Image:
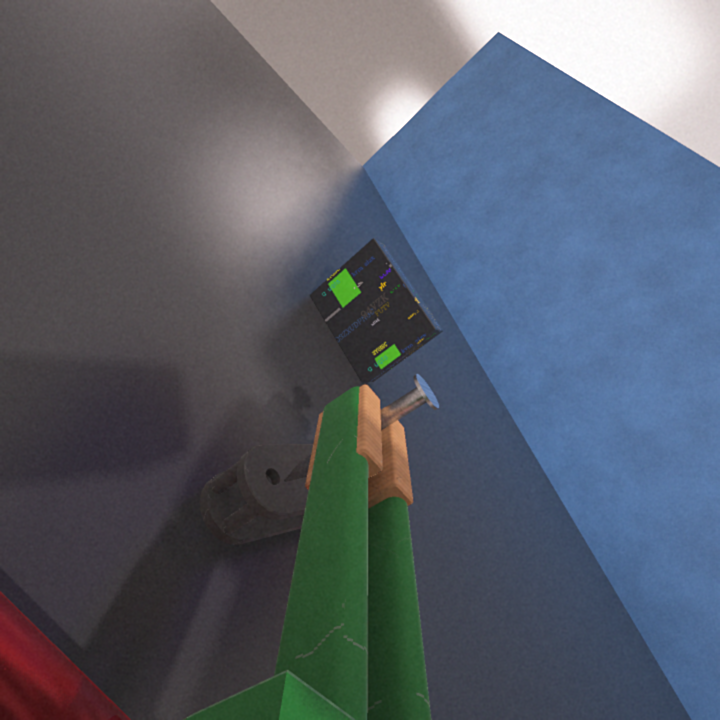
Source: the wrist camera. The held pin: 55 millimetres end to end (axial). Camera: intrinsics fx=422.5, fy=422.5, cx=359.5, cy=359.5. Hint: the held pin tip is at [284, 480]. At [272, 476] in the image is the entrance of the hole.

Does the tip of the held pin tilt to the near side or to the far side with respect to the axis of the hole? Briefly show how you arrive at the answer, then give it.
If it were straight, the held pin would be seen about 51° from end-on
It's seen about 57° from end-on
Its back end leans 57 - 51 = 6° to the far side, so its tip points to the near side
Answer: Near side
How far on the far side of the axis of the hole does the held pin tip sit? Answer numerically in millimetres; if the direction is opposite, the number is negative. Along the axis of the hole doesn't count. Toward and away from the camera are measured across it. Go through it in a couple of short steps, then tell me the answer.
Tip at [284, 480], hole at [272, 476]
Gap along the axis ≈ 1.6 mm
Pushed straight in, it lands at [281, 483]
Its miss has a component of 3.5 px to the far side
Scale that way ≈ 2.09 px/mm
Offset = 3.5 / 2.09 = 1.7 mm
Answer: 1.7
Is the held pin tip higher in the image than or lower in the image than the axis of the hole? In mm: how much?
Lower, 3.3 mm
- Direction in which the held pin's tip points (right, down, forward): [-0.79, 0.55, 0.27]
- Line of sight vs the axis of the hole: 50°
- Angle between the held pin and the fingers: 90°
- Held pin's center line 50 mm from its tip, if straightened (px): [406, 397]
